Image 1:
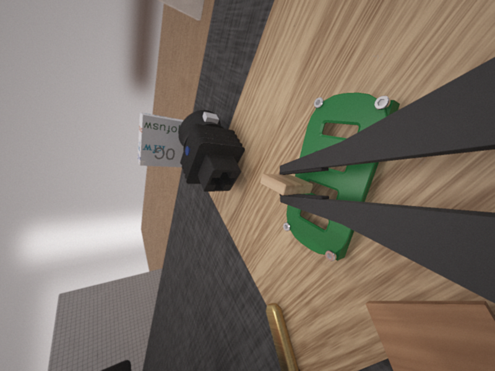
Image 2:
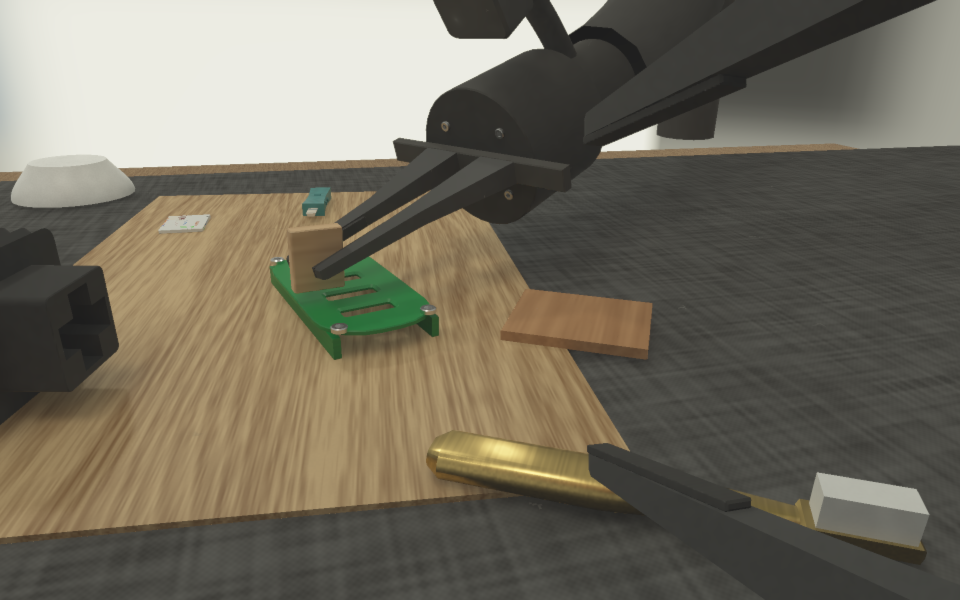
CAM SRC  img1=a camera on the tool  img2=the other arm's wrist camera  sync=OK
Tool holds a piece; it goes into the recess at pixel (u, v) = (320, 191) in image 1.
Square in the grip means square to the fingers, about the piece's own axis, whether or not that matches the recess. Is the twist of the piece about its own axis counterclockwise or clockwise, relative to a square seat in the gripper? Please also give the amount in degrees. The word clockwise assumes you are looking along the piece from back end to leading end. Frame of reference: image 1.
clockwise, 20.6°
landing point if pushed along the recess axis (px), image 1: (303, 183)
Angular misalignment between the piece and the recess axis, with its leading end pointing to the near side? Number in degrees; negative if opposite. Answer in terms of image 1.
-1.1
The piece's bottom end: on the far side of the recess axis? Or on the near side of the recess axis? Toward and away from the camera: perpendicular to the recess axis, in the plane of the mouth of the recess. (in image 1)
far side
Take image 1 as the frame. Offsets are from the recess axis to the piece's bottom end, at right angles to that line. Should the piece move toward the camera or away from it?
toward
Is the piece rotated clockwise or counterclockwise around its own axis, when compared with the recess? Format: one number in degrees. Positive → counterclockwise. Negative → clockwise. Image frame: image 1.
-1.9
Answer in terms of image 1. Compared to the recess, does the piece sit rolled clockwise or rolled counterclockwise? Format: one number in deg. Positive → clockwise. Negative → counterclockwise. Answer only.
1.9
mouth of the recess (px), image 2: (351, 292)
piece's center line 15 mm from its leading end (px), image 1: (283, 183)
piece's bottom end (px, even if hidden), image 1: (299, 183)
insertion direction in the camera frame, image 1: [0.80, -0.01, 0.59]
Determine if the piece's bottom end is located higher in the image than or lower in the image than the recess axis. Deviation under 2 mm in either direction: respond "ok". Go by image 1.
higher
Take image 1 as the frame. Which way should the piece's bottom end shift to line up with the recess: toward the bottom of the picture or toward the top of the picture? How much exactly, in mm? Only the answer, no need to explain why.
down, 5 mm
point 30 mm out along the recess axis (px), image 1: (287, 192)
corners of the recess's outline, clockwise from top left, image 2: (323, 293), (372, 284), (378, 290), (329, 299)
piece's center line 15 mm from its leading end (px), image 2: (316, 252)
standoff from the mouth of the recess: 4 mm
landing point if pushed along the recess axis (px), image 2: (319, 297)
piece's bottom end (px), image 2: (318, 287)
